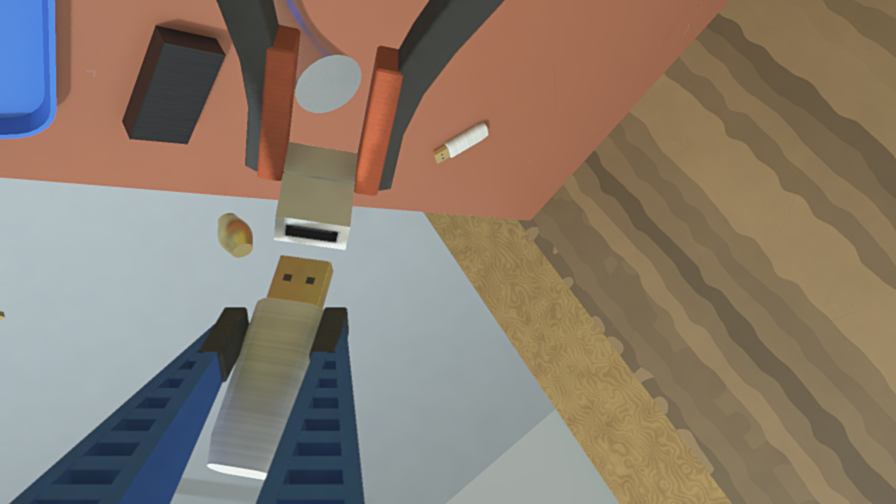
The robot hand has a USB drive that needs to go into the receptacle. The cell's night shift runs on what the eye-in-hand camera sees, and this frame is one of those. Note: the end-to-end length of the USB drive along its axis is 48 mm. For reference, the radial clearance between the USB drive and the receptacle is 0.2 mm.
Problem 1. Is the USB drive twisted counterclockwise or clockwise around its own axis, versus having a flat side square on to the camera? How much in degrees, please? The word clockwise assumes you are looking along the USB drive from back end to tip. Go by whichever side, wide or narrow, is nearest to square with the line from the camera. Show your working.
Across its tip, its midline runs from (282, 259) to (332, 266)
Square to the camera, that would run from (282, 255) to (332, 270)
So it's rolled about 19° counterclockwise
Answer: counterclockwise, 19 degrees

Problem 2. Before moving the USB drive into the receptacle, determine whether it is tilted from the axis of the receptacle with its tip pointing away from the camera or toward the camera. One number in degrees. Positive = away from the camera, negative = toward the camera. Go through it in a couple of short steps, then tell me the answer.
If it were straight, the USB drive would be seen about 58° from end-on
It's seen about 63° from end-on
Its back end leans 63 - 58 = 5° away from the camera, so its tip points toward the camera
Answer: -5

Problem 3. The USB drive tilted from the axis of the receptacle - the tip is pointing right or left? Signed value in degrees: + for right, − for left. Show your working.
Tip at (307, 262)
30 mm back along its center line: (269, 384)
If it were straight, that would be at (290, 384)
The difference has a component of 21.0 px left
At about 4.93 px/mm, that's 21.0 / 4.93 = 4.3 mm
Its back end leans asin(4.3 / 30) = 8° that way, so its tip points right
Answer: +8

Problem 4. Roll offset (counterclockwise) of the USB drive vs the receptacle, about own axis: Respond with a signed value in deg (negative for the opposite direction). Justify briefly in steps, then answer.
Across its tip, its midline runs from (282, 259) to (332, 266)
Matched to the receptacle, that would run from (281, 256) to (332, 269)
So it's rolled about 14° counterclockwise
Answer: +14
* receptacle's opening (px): (311, 233)
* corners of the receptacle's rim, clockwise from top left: (285, 223), (338, 231), (336, 242), (284, 235)
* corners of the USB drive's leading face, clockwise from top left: (280, 254), (331, 261), (334, 270), (284, 264)
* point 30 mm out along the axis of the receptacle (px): (295, 347)
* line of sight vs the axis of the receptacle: 55 degrees
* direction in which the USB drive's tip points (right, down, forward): [0.16, -0.84, 0.52]
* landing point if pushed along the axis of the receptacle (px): (311, 233)
